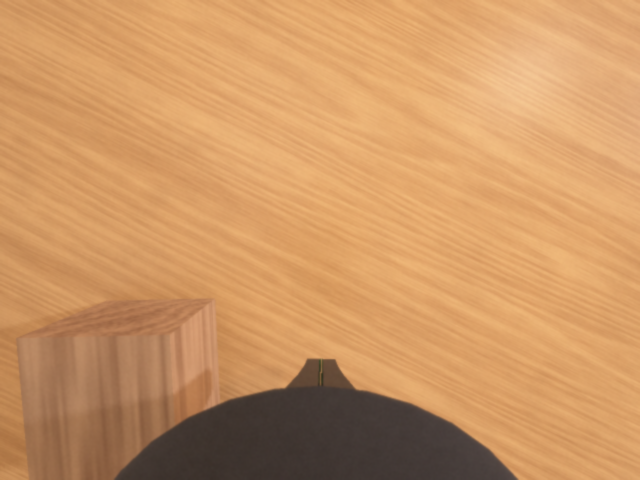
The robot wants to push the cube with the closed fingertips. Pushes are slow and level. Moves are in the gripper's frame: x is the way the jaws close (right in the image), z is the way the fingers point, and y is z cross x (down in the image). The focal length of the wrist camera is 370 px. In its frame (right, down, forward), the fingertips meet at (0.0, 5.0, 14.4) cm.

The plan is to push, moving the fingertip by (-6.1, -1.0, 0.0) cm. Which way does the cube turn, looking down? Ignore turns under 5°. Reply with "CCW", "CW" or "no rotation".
CCW
